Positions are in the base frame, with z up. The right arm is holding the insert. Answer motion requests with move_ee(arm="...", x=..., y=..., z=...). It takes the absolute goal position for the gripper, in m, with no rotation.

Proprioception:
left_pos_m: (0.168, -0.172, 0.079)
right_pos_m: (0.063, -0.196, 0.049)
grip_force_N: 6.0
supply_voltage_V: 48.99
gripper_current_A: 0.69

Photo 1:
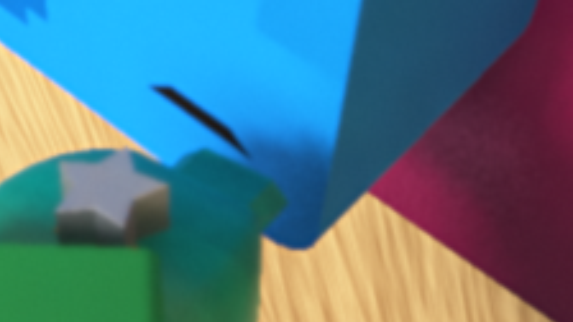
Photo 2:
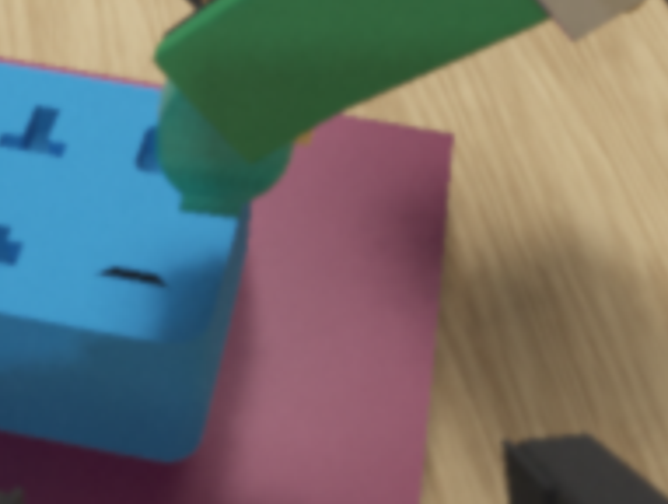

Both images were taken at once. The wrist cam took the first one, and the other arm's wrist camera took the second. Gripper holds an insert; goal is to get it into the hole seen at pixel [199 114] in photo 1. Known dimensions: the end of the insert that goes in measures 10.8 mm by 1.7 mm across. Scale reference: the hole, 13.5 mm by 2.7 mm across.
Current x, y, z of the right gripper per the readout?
(0.063, -0.196, 0.049)

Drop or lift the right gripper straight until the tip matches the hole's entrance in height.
move_ee(arm="right", x=0.063, y=-0.196, z=0.041)
